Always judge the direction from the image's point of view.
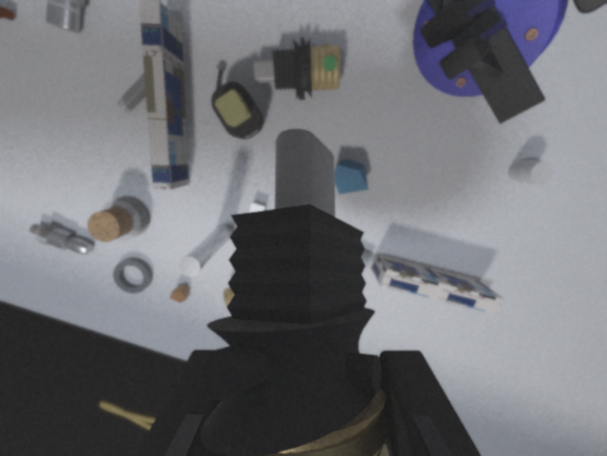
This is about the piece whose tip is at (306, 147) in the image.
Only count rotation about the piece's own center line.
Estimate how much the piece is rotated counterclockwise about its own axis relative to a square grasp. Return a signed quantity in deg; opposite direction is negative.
28
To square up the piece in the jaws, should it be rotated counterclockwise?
No
